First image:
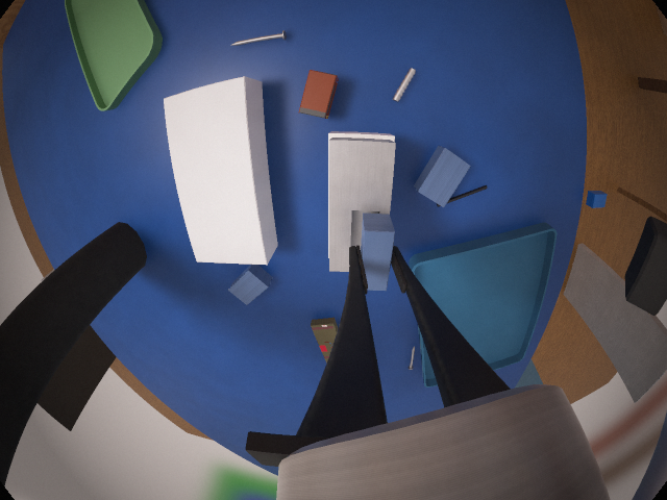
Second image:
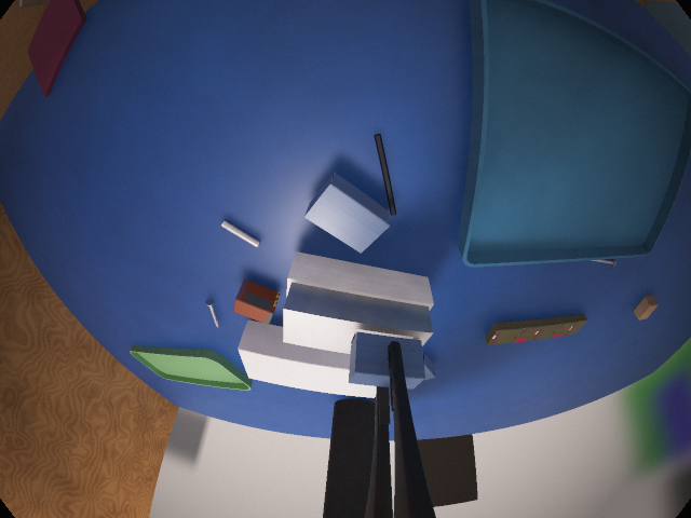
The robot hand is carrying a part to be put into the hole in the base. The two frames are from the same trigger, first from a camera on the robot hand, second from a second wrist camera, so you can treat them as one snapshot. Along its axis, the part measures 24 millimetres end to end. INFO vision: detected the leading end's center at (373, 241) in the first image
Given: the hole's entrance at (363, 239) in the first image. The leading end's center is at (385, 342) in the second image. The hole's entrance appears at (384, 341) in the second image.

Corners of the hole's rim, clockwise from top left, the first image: (351, 210), (379, 211), (374, 265), (349, 264)
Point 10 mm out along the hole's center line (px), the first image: (364, 247)
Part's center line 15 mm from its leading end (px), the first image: (375, 254)
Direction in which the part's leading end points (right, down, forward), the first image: [0.08, -0.50, 0.86]
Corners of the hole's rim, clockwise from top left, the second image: (356, 328), (419, 337), (409, 351), (350, 343)
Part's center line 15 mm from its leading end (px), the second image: (386, 366)
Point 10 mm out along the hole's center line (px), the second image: (385, 355)
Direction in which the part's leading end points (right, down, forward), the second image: [0.07, -0.65, 0.76]
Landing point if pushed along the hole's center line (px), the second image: (385, 335)
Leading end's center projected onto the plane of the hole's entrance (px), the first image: (373, 238)

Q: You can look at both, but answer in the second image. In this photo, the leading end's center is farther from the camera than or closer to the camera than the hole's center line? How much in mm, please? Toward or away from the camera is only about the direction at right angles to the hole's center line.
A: 5.9 mm closer

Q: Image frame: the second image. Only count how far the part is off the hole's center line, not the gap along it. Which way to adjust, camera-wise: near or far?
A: Far.

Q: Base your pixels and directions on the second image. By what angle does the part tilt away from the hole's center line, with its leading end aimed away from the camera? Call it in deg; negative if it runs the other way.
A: 0

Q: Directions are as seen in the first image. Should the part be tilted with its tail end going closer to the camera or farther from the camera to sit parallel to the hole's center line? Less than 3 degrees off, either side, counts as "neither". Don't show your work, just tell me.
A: neither

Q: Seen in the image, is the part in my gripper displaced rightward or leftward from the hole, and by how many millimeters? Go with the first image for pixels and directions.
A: Rightward, 5.9 mm

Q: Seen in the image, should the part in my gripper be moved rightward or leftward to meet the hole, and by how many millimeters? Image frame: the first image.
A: Leftward, 5.9 mm

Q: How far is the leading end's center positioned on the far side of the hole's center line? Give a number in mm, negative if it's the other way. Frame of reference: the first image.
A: -0.5
